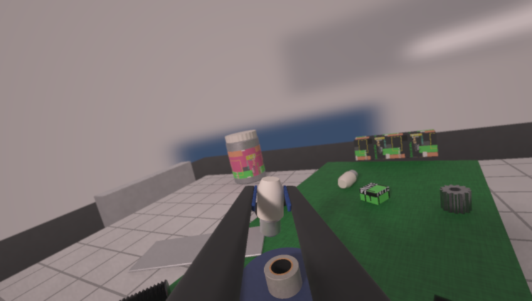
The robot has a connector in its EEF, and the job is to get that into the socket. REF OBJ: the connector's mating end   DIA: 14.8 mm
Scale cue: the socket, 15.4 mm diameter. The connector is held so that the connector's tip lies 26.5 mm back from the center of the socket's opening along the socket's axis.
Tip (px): (270, 233)
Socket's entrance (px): (281, 266)
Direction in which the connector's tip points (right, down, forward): [0.00, 0.99, 0.17]
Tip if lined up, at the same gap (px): (274, 233)
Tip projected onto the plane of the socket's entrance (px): (277, 265)

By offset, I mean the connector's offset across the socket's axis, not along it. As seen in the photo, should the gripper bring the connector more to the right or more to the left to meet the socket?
It should bring it more to the right.

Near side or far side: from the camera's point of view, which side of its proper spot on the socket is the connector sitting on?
Far side
